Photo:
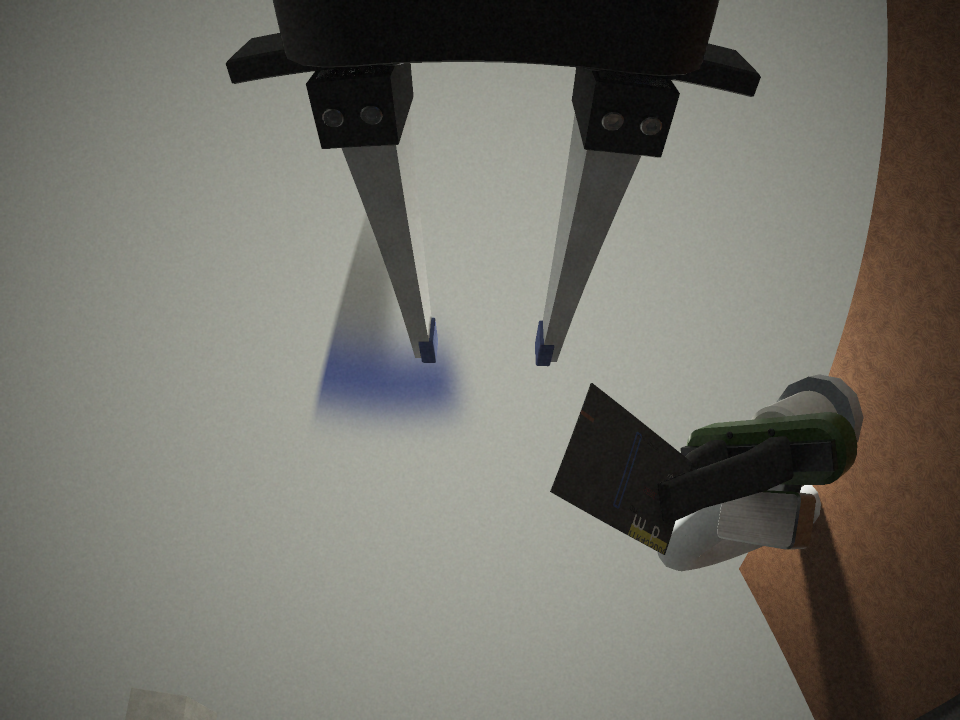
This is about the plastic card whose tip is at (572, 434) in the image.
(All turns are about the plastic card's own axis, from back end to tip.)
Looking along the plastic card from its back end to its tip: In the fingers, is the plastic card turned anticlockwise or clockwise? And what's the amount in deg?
6 degrees clockwise
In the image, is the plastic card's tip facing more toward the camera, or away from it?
toward
